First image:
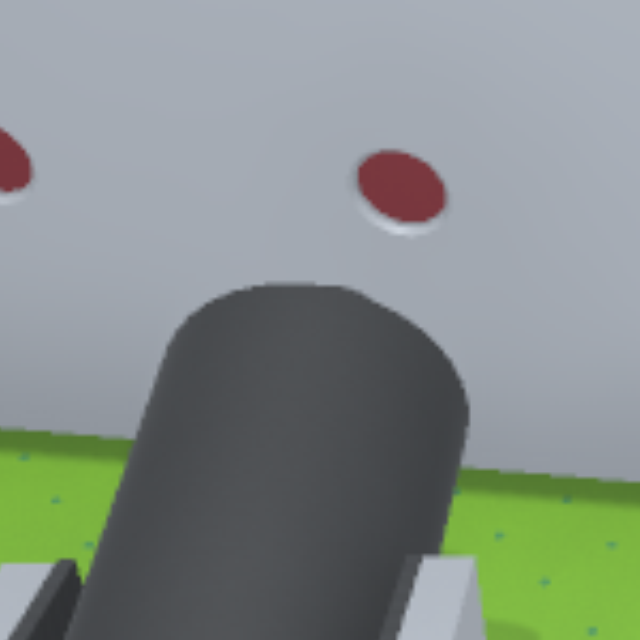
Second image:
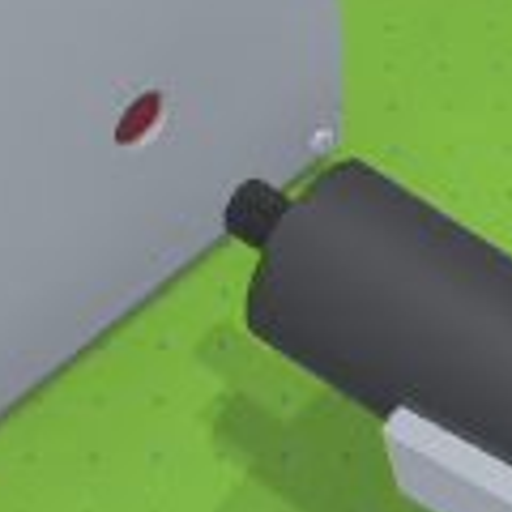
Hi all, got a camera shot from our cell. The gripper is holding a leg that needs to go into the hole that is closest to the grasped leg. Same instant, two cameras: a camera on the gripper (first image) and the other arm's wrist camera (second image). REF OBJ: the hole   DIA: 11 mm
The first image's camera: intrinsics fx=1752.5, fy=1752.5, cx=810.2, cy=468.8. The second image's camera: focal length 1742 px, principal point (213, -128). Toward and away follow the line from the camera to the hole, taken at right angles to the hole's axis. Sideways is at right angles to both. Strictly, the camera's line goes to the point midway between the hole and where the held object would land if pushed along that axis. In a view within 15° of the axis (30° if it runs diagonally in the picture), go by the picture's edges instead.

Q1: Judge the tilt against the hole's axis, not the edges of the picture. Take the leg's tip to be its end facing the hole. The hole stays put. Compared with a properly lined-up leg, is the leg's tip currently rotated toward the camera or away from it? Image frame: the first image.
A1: The tip is rotated 3° away from the camera.
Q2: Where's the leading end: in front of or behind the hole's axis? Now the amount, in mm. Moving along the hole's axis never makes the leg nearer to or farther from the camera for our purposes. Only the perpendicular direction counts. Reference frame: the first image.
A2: 0.0 mm
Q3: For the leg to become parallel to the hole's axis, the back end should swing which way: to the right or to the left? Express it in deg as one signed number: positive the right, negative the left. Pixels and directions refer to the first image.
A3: -6
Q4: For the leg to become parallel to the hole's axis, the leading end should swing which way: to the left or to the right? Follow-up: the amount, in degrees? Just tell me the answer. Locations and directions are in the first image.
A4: right, 6°
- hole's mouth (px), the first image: (399, 193)
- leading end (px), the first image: (341, 319)
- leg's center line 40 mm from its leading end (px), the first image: (265, 586)
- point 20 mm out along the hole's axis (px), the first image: (351, 296)
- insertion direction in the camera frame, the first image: [0.10, -0.69, 0.72]
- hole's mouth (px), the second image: (142, 121)
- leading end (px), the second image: (241, 203)
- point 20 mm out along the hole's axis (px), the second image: (224, 189)
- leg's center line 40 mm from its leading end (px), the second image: (448, 339)
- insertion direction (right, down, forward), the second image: [-0.68, -0.46, 0.57]
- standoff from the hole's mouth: 24.0 mm
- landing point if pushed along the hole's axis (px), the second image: (142, 121)
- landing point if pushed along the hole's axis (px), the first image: (399, 193)
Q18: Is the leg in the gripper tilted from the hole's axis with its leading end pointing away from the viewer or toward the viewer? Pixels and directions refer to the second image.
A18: toward
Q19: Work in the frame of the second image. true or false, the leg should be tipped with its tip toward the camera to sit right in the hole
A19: false
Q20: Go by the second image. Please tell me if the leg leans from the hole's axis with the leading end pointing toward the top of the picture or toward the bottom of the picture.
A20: down
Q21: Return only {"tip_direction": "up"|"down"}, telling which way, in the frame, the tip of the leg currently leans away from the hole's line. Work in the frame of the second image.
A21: {"tip_direction": "down"}
